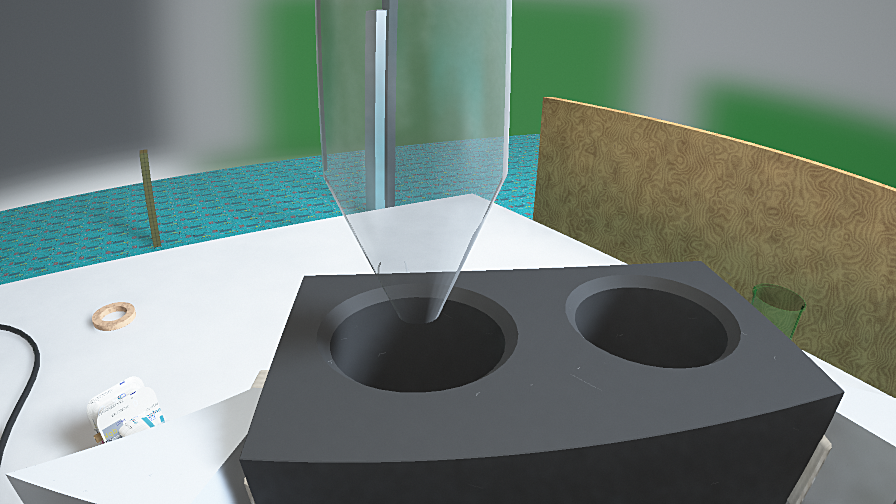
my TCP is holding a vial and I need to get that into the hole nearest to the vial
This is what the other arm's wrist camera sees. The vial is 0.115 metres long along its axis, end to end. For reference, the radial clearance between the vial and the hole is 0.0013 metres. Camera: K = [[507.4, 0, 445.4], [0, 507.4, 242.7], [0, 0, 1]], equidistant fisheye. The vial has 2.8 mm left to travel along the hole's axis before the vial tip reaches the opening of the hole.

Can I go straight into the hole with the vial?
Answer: Yes. It's lined up and straight, so guide it straight in.

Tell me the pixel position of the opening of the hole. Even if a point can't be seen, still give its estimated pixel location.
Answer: (417, 328)

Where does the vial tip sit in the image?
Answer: (418, 313)

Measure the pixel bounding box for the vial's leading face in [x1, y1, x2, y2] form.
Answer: [398, 303, 438, 324]

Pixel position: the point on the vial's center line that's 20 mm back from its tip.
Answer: (415, 196)

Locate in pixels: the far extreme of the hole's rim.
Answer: (416, 288)

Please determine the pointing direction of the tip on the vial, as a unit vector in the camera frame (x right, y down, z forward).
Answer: [0.00, 0.92, 0.38]

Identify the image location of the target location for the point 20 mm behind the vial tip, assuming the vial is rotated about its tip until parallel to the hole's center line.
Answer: (416, 196)

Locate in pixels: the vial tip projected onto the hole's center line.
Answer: (416, 314)

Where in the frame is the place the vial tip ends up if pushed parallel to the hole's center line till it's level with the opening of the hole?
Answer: (419, 327)
